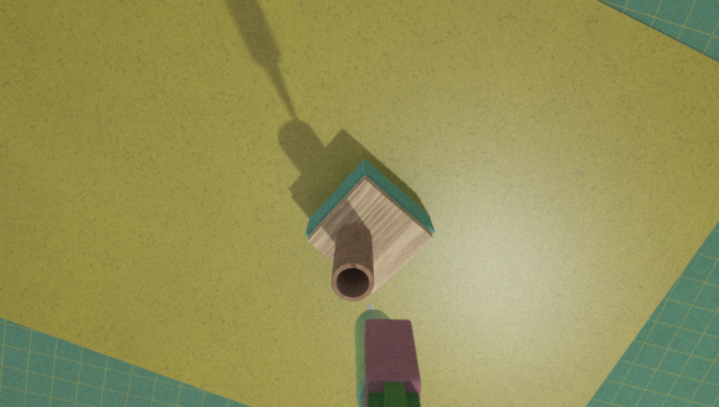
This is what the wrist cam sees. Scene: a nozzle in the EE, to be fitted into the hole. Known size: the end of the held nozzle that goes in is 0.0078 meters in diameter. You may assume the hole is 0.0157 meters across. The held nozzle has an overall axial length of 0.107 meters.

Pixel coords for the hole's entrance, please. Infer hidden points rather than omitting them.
[352, 282]

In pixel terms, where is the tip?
[369, 304]

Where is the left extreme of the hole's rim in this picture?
[336, 282]

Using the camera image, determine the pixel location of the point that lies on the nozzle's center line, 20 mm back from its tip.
[371, 315]

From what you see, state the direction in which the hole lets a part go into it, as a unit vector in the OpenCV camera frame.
[0.00, -0.33, 0.94]

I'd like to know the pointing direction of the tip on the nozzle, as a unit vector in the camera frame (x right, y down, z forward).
[-0.02, -0.03, 1.00]

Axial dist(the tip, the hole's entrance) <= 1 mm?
No

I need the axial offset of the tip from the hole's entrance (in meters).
0.015 m

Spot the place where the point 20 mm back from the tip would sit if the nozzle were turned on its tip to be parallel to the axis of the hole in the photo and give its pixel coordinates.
[370, 329]

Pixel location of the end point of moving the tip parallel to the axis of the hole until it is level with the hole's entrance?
[369, 288]

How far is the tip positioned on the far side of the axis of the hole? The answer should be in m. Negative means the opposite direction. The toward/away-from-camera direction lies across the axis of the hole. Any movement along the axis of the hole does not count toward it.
0.003

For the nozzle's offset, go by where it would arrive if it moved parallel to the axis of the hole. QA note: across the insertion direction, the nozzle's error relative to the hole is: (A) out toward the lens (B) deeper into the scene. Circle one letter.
B

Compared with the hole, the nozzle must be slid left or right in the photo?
Left

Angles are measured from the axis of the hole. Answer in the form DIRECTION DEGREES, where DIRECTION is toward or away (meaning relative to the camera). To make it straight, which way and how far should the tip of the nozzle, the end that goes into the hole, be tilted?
toward 18

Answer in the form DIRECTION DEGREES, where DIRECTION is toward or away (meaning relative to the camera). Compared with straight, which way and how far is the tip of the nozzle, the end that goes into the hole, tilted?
away 18

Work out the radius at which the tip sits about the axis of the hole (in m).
0.008 m
